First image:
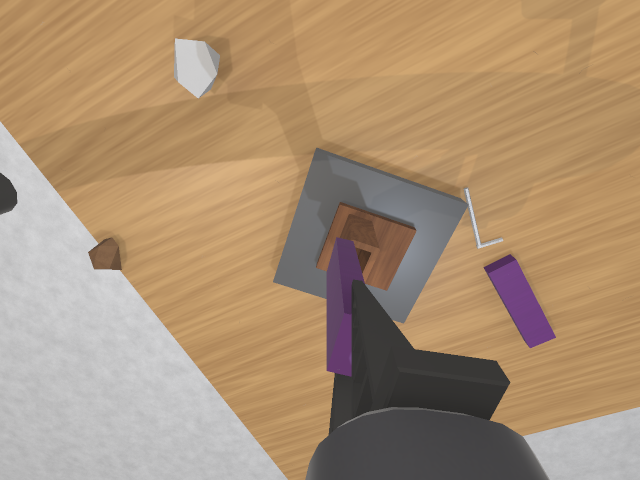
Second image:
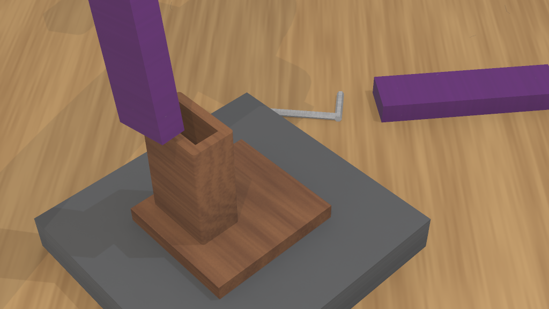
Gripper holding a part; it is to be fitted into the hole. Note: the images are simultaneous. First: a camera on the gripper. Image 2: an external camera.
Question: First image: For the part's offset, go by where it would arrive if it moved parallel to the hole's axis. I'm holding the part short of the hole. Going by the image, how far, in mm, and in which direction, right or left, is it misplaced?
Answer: 11.9 mm, left
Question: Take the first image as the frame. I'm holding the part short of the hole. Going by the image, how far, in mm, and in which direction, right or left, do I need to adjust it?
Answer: 11.9 mm, right
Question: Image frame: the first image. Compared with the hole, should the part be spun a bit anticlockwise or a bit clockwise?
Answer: clockwise
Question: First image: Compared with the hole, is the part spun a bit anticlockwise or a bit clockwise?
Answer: anticlockwise
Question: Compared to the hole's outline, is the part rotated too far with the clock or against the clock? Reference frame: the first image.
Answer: against
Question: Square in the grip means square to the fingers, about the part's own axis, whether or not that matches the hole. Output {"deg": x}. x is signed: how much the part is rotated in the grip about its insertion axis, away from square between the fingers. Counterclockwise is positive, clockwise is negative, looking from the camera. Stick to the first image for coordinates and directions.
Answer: {"deg": -4}
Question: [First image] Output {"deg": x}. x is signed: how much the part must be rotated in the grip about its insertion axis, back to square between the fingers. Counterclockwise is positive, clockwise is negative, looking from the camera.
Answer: {"deg": 4}
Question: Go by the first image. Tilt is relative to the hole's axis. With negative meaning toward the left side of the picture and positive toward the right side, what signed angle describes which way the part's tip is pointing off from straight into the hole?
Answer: -3°
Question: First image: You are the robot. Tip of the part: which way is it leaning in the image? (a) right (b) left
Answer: b
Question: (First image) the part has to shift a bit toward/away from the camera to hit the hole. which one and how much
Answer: away, 10.1 mm
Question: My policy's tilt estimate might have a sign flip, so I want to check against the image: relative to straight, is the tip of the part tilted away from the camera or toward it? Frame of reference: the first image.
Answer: The tip is tilted away from the camera.
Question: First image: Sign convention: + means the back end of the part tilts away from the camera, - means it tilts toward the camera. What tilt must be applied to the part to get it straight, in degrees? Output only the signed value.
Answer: +6
